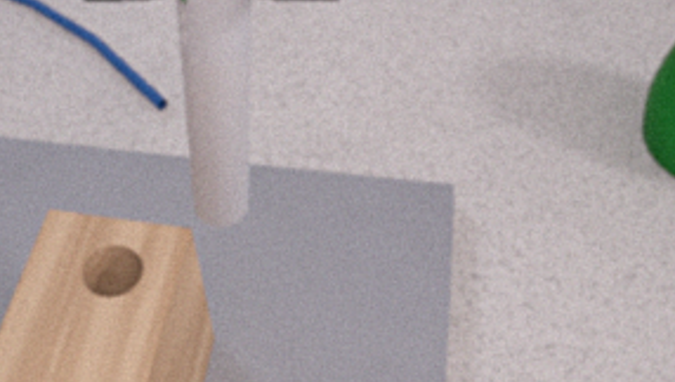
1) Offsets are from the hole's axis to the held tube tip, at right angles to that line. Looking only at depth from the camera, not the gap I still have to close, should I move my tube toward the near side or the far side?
Toward the near side.
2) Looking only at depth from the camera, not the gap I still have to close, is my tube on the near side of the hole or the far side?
It's on the far side.
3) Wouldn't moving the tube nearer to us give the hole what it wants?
Yes
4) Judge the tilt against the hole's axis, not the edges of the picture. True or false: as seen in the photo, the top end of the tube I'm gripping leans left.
False
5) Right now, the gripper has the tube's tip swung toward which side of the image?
Left
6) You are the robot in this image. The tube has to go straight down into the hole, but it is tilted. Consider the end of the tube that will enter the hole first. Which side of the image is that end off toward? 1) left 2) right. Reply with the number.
1
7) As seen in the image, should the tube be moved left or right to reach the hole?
Left
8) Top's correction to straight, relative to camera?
4° away from the camera.
